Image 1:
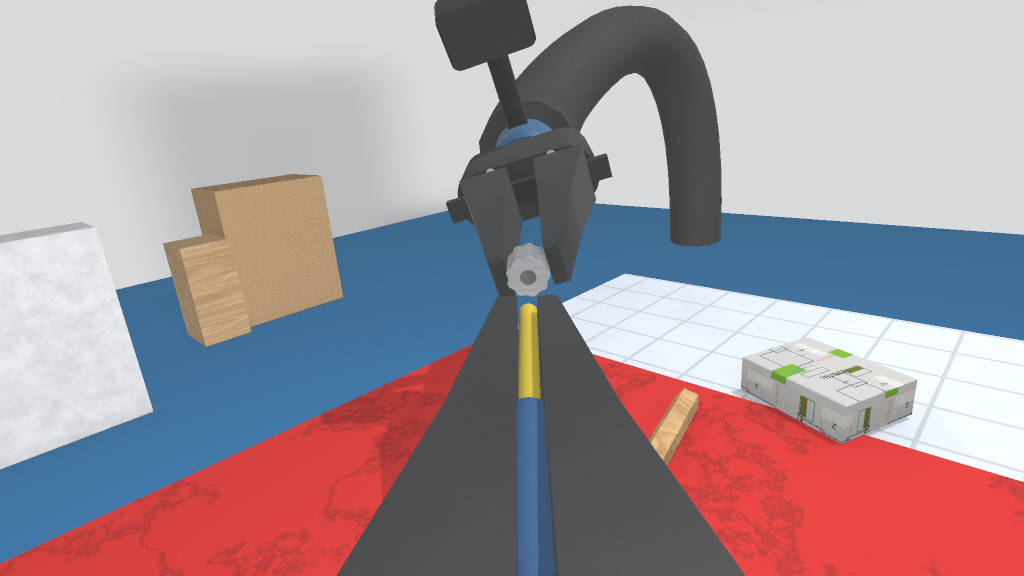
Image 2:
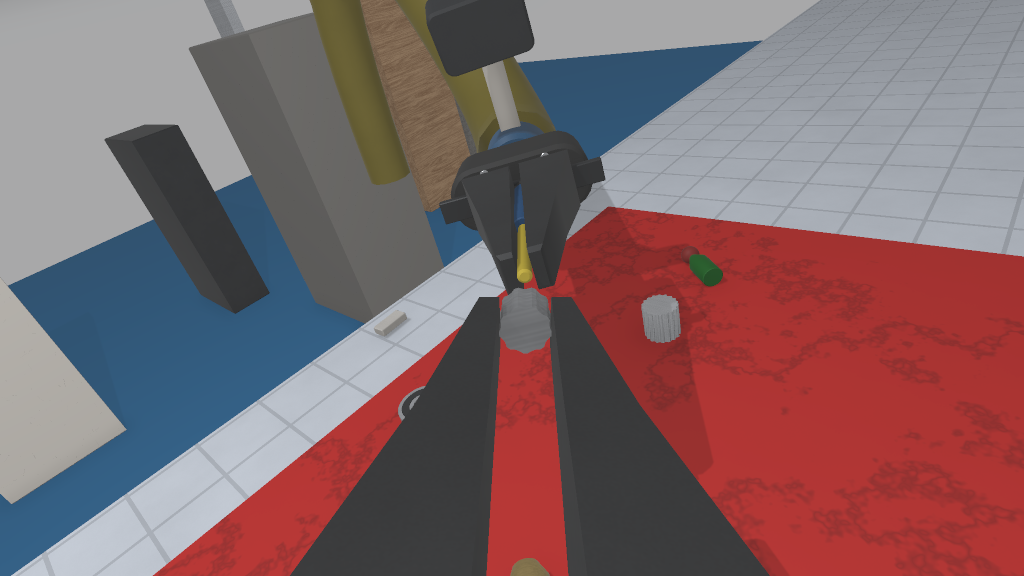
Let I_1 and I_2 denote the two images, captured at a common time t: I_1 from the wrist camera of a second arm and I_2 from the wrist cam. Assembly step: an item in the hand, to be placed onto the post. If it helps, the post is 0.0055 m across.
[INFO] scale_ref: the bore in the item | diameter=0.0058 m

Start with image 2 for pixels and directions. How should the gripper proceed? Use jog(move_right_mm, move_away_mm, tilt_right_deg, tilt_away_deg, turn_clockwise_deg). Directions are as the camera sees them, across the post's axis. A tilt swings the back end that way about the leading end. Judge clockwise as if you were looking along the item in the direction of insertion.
jog(0.0, 0.0, 0, 0, 0)
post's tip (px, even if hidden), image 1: [528, 310]
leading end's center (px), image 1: [528, 277]
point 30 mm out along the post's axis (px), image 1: [528, 271]
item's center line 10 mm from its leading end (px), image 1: [528, 266]
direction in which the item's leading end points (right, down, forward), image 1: [-0.03, 0.42, -0.91]
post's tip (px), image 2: [524, 277]
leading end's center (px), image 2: [525, 309]
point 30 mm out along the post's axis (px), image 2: [525, 316]
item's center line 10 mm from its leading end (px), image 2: [525, 324]
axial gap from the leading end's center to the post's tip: 2.5 cm
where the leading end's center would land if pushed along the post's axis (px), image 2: [524, 277]
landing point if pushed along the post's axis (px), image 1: [528, 310]
